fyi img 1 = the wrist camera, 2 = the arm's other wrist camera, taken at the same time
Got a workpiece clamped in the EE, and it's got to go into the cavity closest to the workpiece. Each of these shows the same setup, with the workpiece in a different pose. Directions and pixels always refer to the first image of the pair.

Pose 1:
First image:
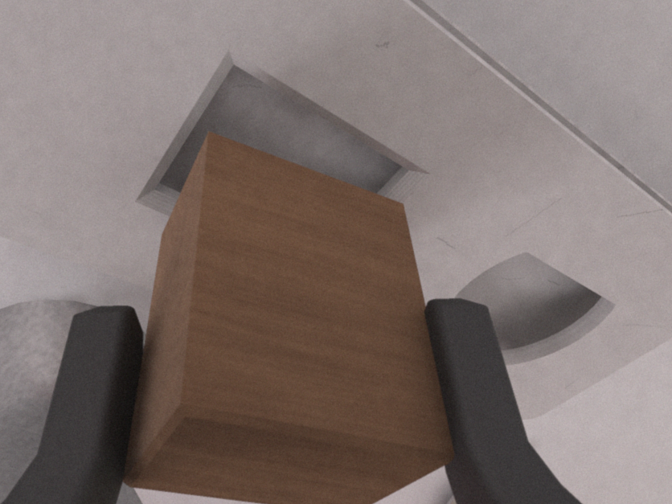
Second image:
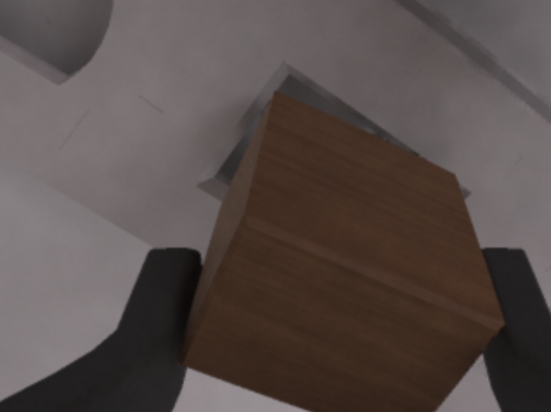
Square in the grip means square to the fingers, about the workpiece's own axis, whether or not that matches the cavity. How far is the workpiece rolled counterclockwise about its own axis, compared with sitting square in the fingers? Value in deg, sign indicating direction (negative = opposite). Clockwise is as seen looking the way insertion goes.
-26.3
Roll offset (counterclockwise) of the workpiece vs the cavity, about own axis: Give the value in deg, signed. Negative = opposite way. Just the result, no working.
9.5
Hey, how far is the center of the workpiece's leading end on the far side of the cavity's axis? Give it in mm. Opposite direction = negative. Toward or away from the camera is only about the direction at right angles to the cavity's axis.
2
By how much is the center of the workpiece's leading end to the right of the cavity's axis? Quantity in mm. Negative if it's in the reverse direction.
-2
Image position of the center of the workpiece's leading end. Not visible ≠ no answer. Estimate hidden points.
(279, 216)
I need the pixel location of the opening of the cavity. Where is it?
(285, 187)
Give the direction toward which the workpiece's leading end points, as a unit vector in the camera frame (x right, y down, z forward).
[-0.03, -0.78, 0.62]
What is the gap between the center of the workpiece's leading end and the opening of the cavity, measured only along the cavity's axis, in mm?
4

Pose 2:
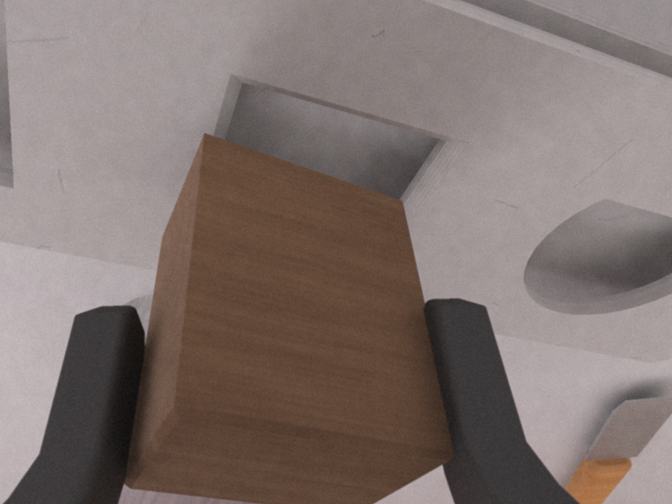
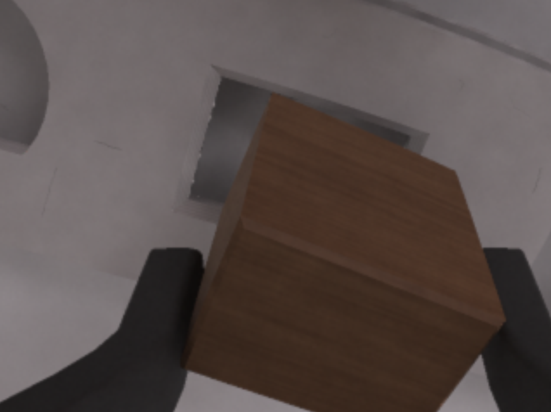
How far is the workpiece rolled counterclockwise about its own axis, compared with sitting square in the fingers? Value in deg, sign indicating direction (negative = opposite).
-24.6
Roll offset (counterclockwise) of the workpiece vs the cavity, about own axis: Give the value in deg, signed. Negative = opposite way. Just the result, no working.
-5.6
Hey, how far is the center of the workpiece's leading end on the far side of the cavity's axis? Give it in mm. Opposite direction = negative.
0
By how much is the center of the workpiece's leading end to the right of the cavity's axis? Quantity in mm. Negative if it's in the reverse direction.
-7
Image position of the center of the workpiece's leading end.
(279, 216)
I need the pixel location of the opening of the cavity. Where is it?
(321, 180)
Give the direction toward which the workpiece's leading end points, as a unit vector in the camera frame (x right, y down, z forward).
[-0.03, -0.78, 0.62]
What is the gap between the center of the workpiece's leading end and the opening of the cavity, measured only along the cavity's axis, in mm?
7

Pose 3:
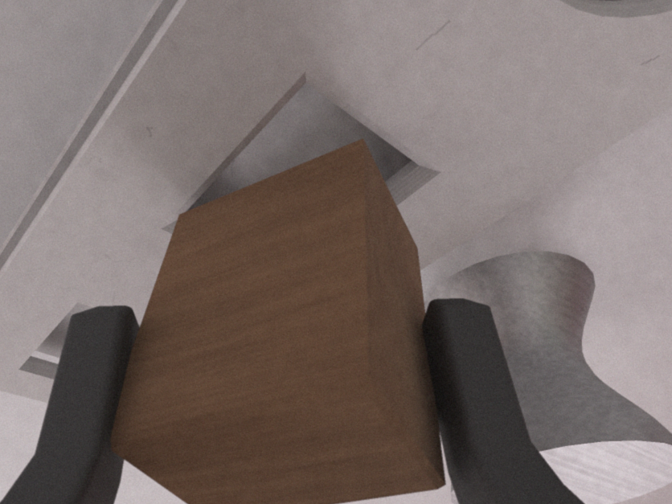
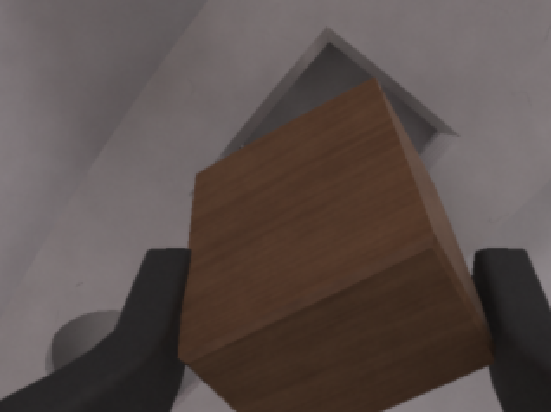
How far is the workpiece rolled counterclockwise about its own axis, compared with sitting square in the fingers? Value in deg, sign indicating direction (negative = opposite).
28.2
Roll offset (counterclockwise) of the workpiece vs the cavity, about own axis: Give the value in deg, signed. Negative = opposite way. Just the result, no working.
-21.8
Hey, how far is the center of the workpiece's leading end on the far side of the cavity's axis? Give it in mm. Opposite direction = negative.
1
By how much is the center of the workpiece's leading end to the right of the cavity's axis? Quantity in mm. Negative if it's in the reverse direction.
0
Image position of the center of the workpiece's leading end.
(299, 228)
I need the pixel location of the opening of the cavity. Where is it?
(295, 201)
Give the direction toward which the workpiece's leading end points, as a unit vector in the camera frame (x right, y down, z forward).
[0.08, -0.71, 0.70]
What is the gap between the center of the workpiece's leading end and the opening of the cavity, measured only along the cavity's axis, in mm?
5

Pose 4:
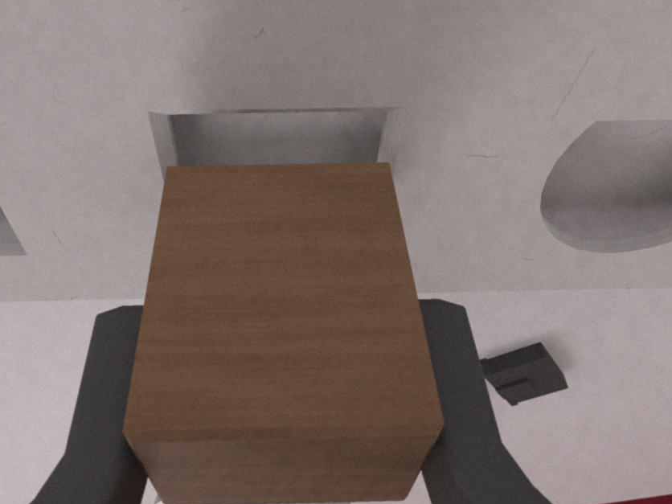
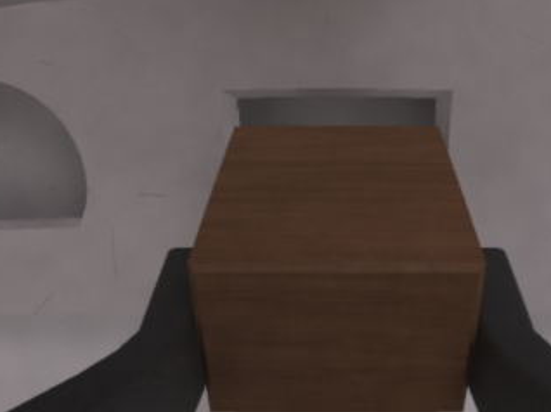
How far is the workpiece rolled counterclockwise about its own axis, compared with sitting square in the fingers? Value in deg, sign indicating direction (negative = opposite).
0.0
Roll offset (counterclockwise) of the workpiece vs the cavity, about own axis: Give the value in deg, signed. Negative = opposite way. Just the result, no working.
0.0
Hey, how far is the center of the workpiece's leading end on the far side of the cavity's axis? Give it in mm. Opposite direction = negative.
0
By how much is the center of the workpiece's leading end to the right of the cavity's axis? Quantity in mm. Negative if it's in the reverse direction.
0
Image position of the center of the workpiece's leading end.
(279, 216)
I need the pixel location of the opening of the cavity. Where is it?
(278, 182)
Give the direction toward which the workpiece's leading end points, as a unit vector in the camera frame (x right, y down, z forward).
[-0.03, -0.78, 0.62]
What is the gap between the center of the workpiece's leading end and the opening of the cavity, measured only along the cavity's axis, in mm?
7

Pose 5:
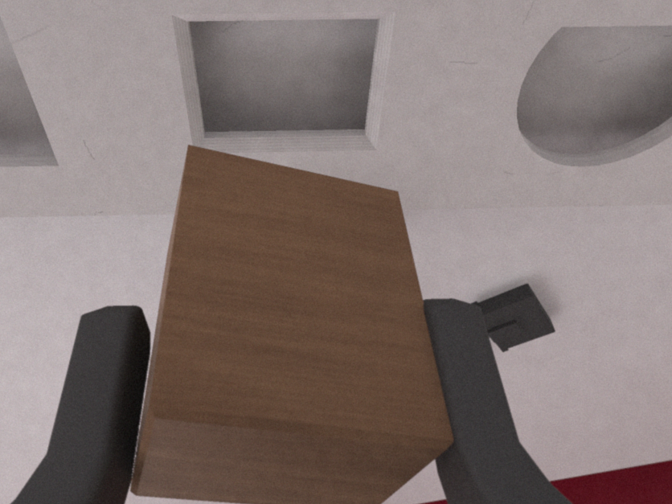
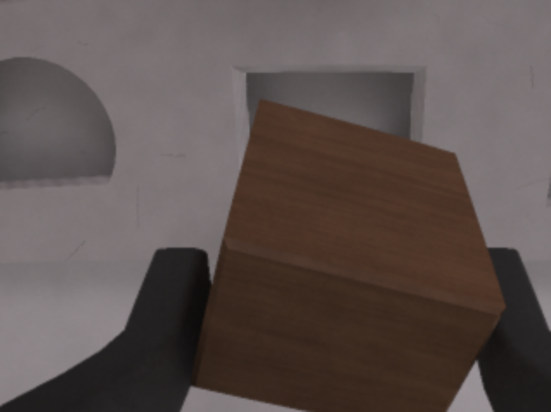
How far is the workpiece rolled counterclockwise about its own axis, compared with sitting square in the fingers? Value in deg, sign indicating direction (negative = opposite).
-16.7
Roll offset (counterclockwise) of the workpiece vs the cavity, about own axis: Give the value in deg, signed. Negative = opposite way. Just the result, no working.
-16.7
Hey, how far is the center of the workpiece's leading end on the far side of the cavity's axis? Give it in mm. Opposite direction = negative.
4
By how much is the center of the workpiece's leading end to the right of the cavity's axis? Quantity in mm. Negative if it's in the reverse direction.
-2
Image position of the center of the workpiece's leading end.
(277, 219)
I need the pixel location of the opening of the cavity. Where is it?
(284, 89)
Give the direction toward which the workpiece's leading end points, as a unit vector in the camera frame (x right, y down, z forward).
[-0.03, -0.76, 0.65]
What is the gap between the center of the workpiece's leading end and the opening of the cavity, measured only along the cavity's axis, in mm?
29

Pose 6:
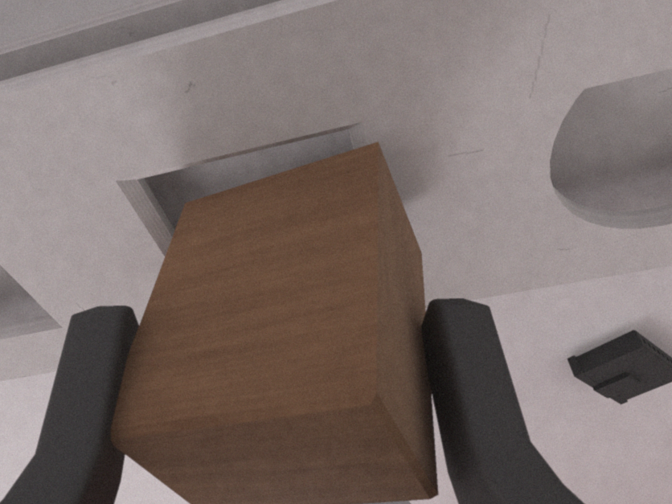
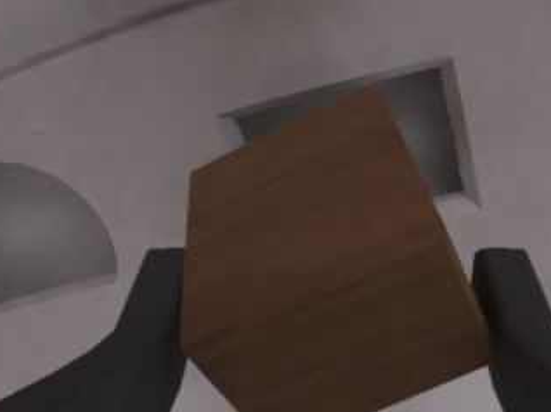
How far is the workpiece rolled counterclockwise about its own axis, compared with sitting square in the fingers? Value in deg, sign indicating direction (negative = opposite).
24.6
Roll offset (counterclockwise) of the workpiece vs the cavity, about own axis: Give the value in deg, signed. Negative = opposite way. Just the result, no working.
9.7
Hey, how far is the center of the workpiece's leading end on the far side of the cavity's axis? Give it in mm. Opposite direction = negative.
-1
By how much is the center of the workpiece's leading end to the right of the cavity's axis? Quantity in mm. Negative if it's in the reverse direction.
6
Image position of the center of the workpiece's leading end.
(305, 224)
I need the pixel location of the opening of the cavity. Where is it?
(262, 221)
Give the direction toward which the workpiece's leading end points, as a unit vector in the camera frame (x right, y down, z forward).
[0.11, -0.73, 0.68]
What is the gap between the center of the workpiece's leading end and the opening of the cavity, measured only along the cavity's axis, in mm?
2
